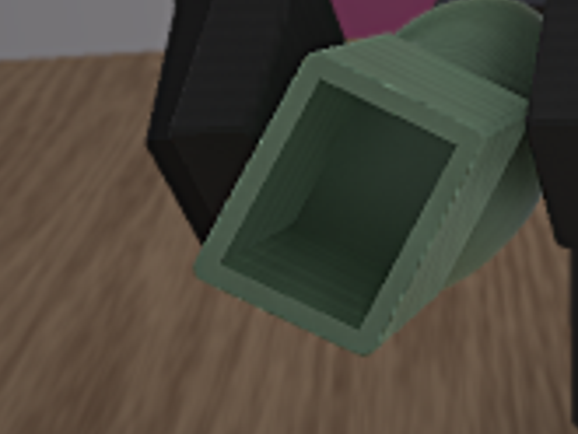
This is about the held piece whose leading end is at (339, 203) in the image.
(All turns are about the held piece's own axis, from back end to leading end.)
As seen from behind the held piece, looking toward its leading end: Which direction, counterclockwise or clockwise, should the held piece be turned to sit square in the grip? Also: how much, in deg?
27° clockwise
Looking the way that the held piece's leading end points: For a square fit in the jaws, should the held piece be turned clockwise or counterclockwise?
clockwise
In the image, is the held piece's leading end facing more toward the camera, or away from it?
toward
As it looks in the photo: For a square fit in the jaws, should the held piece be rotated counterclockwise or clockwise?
counterclockwise
